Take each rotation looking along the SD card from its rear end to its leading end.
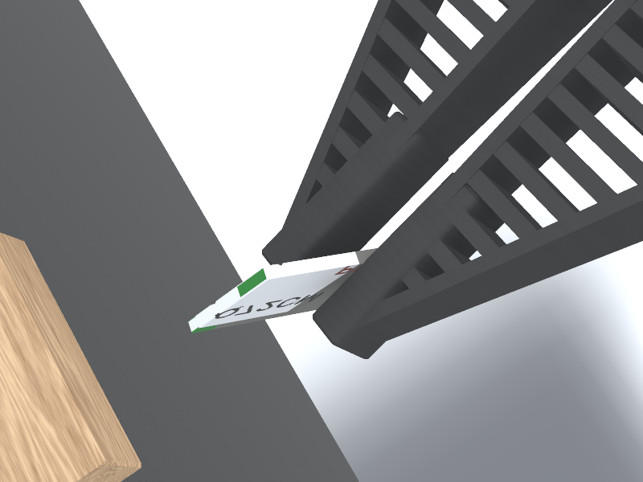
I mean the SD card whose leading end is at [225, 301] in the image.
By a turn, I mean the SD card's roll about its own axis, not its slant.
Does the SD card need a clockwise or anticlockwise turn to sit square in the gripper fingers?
clockwise
